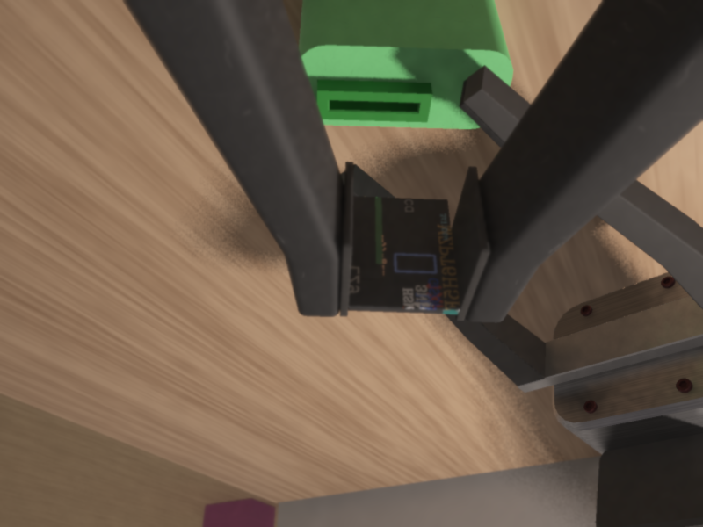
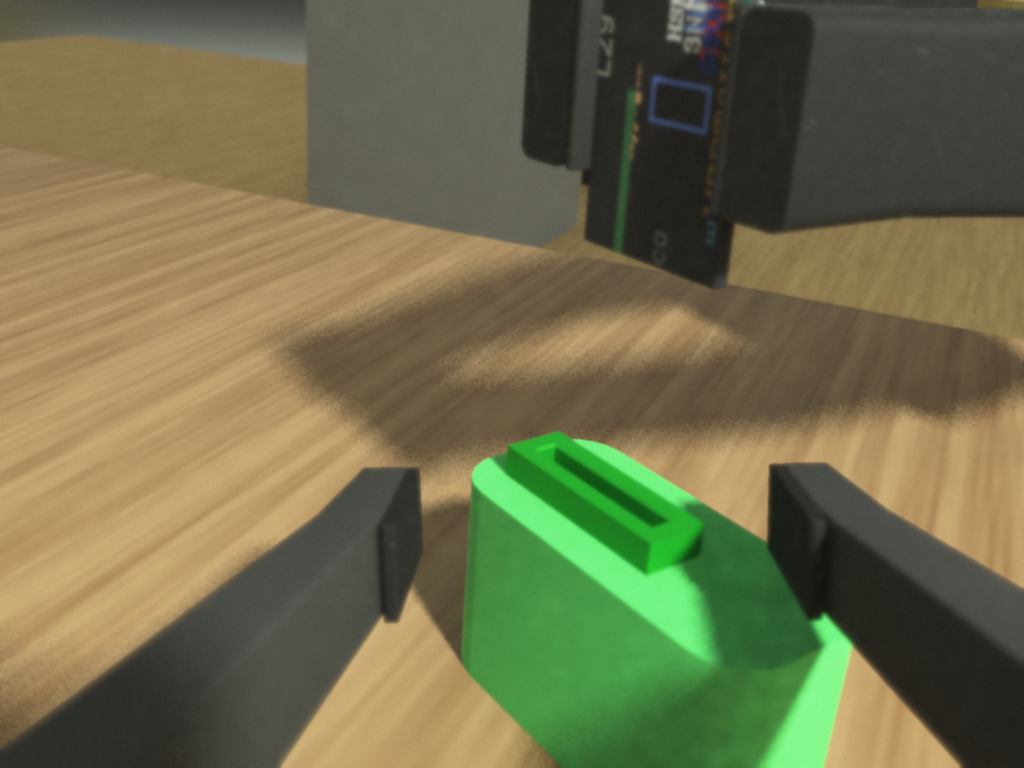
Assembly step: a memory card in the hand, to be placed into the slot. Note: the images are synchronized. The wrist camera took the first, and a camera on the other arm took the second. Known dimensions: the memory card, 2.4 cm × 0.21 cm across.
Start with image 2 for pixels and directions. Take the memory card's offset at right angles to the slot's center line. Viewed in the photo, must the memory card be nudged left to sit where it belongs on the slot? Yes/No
Yes

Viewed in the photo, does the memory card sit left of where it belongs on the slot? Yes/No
No

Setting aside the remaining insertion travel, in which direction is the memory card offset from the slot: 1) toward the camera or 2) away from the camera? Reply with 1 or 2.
1

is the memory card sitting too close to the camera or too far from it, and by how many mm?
too close to the camera, 4.4 mm
